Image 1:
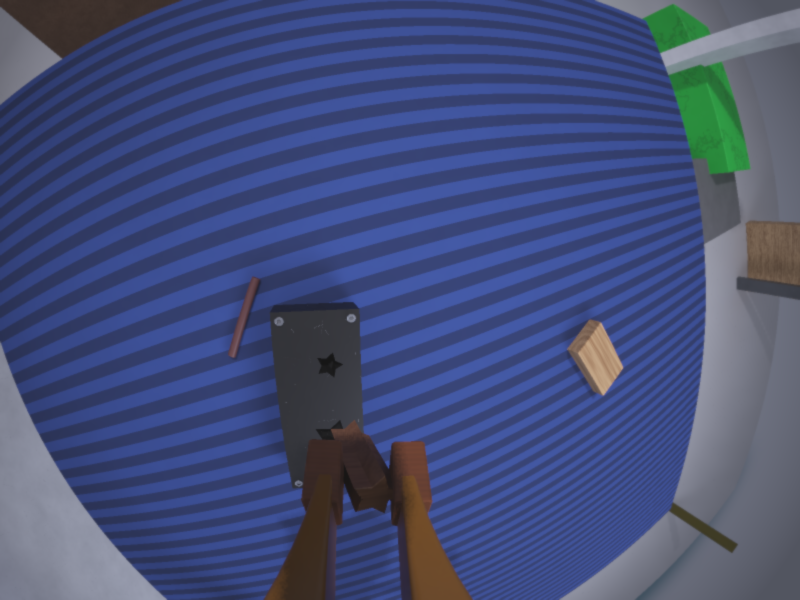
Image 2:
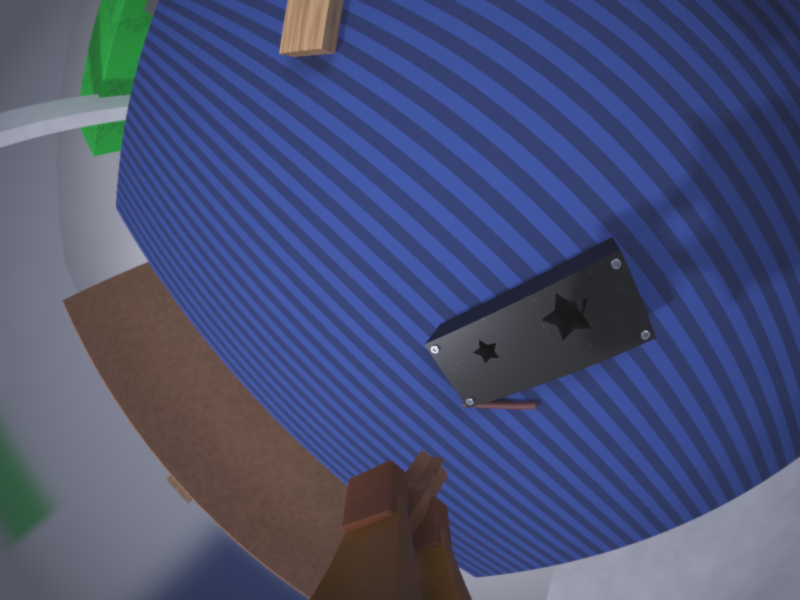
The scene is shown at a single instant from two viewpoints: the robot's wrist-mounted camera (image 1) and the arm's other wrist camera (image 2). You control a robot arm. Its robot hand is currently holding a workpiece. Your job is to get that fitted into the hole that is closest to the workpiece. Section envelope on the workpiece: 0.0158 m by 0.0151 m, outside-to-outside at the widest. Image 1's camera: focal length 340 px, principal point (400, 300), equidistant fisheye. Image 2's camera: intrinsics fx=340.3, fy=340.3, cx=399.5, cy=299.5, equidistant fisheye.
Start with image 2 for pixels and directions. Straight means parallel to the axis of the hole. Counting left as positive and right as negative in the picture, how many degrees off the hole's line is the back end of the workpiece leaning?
4°
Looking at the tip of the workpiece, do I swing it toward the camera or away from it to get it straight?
Toward
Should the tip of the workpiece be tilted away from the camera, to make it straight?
No
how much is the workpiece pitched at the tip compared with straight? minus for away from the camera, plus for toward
-3°
